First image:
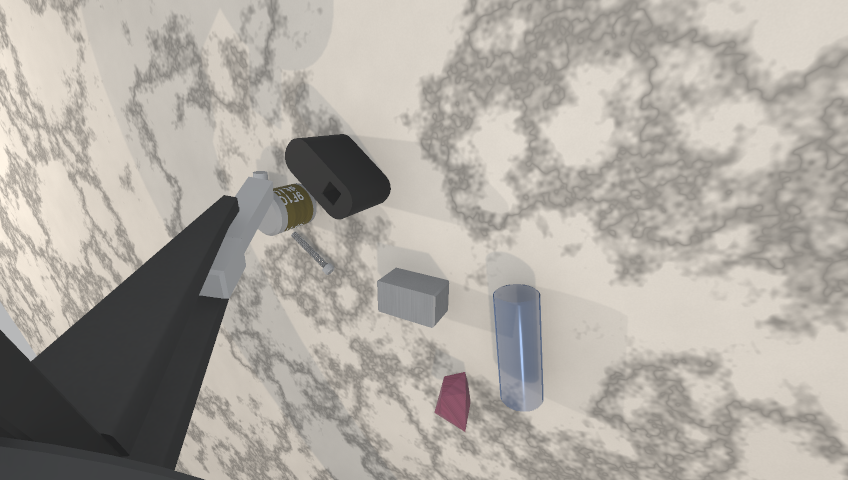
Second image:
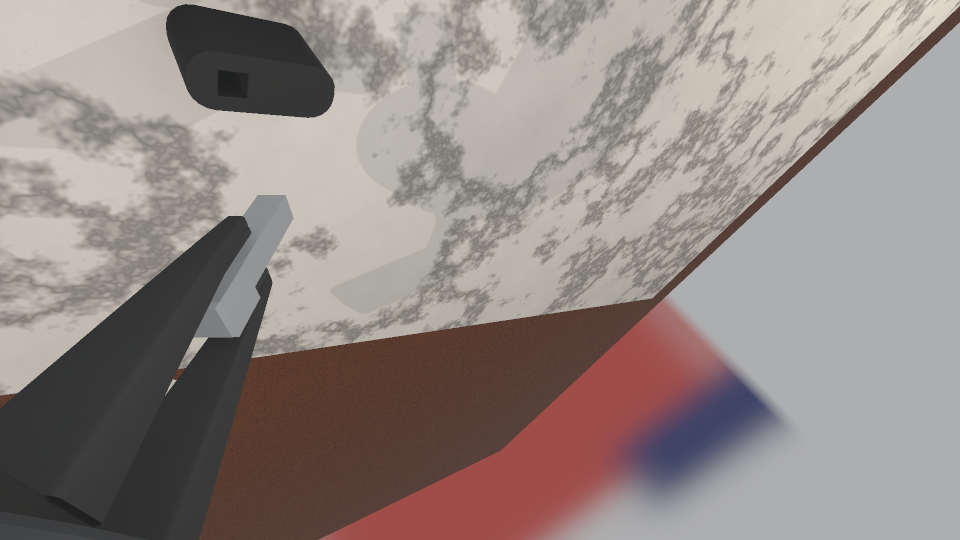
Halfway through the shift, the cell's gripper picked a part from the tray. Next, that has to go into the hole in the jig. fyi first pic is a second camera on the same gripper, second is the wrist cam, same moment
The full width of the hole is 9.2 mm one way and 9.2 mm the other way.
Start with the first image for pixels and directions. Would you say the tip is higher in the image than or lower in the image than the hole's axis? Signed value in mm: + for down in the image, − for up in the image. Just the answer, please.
-10.0
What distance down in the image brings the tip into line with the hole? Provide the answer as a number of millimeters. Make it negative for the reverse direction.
+10.0
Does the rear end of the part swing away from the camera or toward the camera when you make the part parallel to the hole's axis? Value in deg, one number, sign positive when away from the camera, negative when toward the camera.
+20
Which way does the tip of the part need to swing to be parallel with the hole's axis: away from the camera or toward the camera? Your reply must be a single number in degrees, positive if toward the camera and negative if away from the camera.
+20
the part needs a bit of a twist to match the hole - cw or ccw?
cw
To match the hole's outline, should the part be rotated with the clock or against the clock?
with
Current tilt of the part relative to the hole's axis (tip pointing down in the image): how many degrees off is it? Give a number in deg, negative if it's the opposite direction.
-28
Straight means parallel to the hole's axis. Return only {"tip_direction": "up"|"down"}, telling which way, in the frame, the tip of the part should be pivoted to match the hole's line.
{"tip_direction": "down"}
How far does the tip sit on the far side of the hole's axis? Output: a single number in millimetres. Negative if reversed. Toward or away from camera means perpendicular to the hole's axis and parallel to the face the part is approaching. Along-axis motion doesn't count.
-11.6
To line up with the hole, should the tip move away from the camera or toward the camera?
Away
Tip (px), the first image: (261, 188)
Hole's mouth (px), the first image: (331, 193)
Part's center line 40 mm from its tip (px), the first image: (216, 261)
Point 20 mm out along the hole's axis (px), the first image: (302, 202)
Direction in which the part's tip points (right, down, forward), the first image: [0.00, -0.67, 0.75]
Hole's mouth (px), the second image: (233, 85)
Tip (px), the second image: (276, 206)
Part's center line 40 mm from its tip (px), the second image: (219, 295)
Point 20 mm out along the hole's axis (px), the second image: (248, 116)
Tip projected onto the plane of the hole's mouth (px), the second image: (238, 124)
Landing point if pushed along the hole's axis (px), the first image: (341, 170)
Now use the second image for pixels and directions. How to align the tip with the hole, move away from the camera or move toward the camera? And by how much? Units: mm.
Toward, 14.7 mm
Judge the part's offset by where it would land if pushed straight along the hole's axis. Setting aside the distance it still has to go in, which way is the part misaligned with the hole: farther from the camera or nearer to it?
Farther
